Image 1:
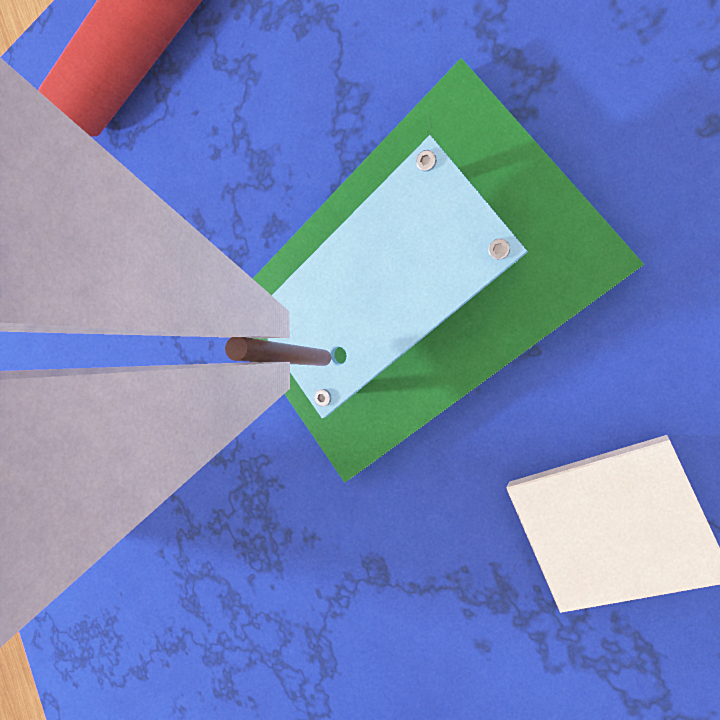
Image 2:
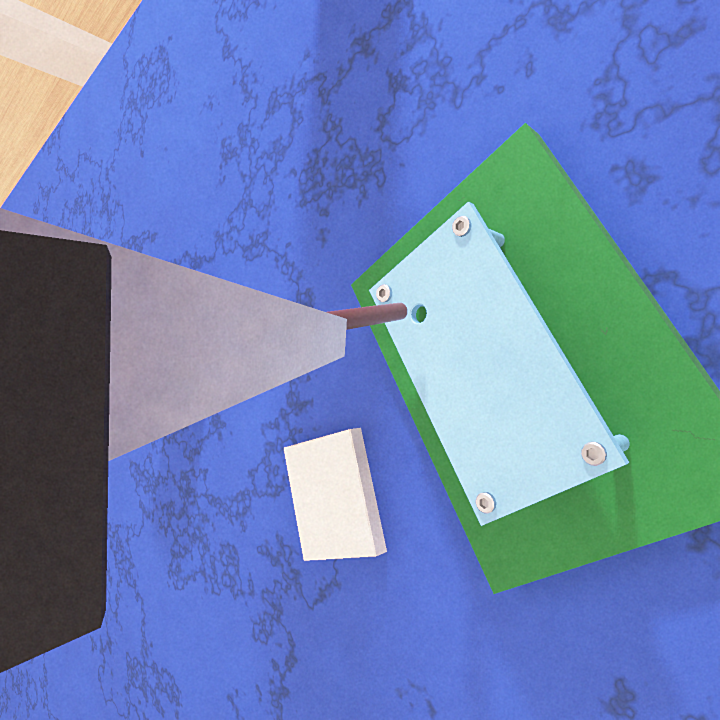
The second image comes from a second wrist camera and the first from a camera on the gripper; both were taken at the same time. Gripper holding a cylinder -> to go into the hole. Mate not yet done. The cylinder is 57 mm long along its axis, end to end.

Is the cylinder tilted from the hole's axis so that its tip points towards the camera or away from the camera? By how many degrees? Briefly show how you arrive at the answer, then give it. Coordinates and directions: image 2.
Tip at (400, 311)
20 mm back along its center line: (365, 316)
If it were straight, that would be at (358, 305)
The difference has a component of 7.1 px towards the camera
At about 2.59 px/mm, that's 7.1 / 2.59 = 2.7 mm
Its rear end leans asin(2.7 / 20) = 8° that way, so its tip points away from the camera
=> 8° away

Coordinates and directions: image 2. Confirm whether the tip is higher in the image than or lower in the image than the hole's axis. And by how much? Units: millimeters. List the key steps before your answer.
Tip at (400, 311), hole at (418, 313)
Gap along the axis ≈ 10.5 mm
Pushed straight in, it lands at (418, 313)
Its miss has a component of 0.1 px up in the image
Scale that way ≈ 3.0 px/mm
Offset = 0.1 / 3.0 = 0.0 mm
=> 0.0 mm
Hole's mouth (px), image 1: (338, 355)
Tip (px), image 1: (323, 357)
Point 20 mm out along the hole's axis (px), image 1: (308, 361)
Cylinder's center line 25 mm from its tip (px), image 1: (292, 354)
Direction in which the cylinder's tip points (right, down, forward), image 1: [0.28, 0.03, 0.96]
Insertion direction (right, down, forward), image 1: [0.42, -0.10, 0.90]
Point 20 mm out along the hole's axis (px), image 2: (380, 308)
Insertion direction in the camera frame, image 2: [0.66, 0.01, 0.75]
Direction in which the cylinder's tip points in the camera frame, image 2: [0.56, -0.16, 0.81]
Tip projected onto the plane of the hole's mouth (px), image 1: (338, 355)
